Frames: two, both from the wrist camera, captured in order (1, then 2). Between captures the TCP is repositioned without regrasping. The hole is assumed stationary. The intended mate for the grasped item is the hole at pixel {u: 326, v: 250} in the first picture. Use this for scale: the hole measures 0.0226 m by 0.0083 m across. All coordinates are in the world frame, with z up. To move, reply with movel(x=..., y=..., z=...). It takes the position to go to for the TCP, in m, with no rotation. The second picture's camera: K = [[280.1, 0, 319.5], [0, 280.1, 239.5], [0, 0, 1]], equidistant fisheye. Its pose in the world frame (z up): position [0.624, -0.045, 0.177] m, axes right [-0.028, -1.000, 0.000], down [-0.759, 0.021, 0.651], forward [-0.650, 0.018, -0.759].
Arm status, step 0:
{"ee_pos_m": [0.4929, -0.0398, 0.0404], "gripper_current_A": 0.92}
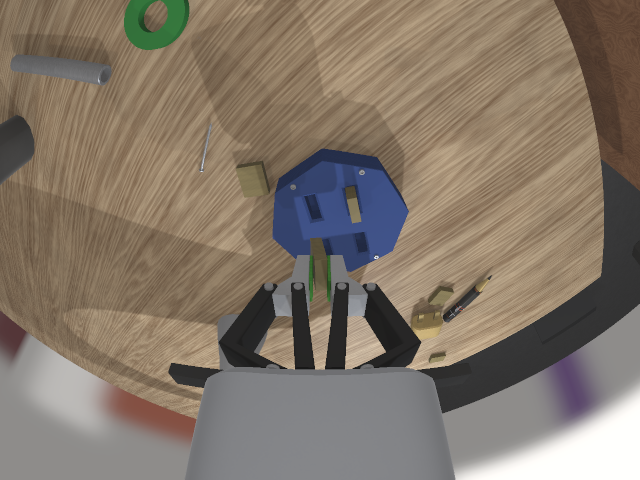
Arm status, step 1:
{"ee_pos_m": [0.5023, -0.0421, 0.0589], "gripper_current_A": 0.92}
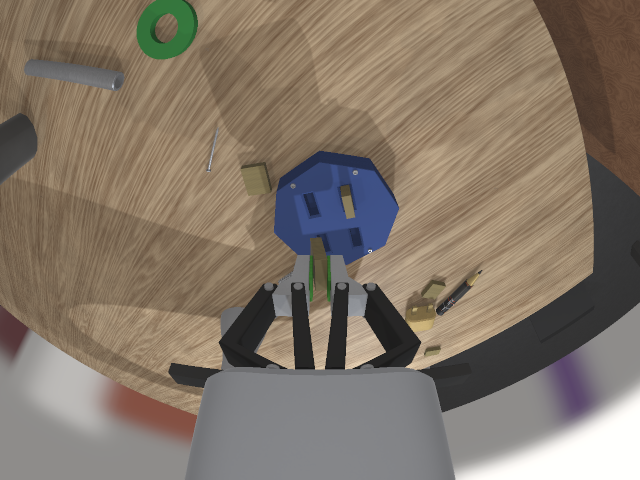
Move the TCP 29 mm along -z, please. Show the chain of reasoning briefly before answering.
Now at [0.5023, -0.0421, 0.0589]
Move by [0.0000, 0.0000, -0.0290]
x: 0.5023 + 0.0000 = 0.5023
y: -0.0421 + 0.0000 = -0.0421
z: 0.0589 - 0.0290 = 0.0299
Answer: movel(x=0.5023, y=-0.0421, z=0.0299)
